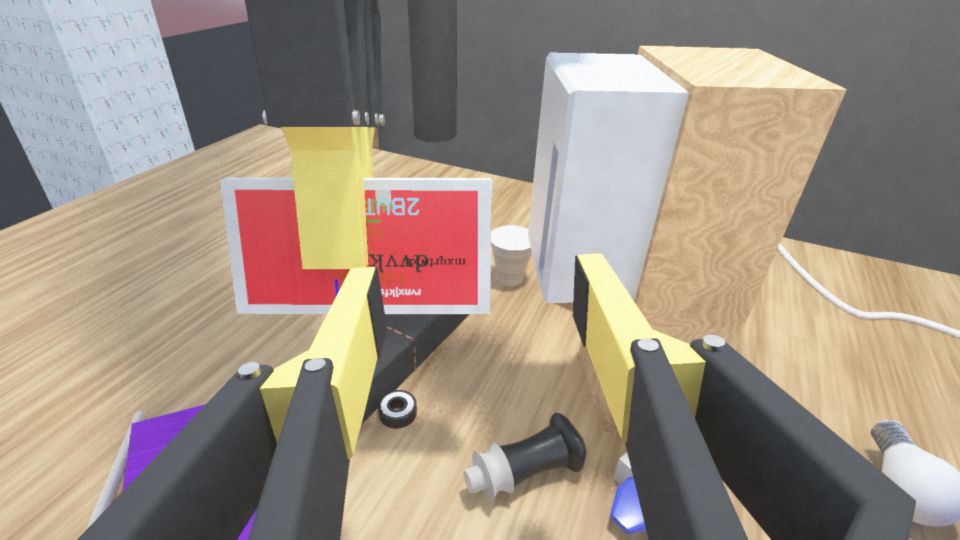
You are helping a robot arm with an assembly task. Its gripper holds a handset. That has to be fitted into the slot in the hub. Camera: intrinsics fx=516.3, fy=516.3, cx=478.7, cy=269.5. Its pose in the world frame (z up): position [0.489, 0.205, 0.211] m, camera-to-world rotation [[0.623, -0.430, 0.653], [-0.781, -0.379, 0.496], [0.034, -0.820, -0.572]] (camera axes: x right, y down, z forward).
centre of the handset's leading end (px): (490, 247)
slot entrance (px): (547, 216)
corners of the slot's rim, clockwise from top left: (553, 141), (558, 152), (541, 282), (538, 268)
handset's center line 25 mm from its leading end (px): (427, 247)
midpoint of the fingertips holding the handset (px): (341, 260)
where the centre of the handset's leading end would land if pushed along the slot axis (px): (544, 247)
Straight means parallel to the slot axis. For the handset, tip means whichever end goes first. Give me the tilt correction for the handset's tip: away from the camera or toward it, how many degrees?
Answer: Away from the camera, 3°
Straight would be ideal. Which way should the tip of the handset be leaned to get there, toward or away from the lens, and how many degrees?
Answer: Away from the lens, 3°
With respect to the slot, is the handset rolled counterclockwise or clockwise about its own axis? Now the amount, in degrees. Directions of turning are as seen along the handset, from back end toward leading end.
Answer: 20 deg counterclockwise
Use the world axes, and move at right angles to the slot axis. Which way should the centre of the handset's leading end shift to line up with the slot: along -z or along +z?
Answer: +z
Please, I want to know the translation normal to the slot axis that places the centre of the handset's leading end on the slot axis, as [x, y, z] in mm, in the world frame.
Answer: [0.7, 0.6, 13.8]
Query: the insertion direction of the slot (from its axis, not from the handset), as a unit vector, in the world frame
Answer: [0.66, -0.75, 0.00]
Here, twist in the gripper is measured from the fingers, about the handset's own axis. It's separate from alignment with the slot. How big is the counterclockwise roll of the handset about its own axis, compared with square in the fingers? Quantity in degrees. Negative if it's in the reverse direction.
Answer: 0
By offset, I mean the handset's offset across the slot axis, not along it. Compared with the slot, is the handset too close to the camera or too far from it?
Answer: Too far
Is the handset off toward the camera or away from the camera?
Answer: away from the camera
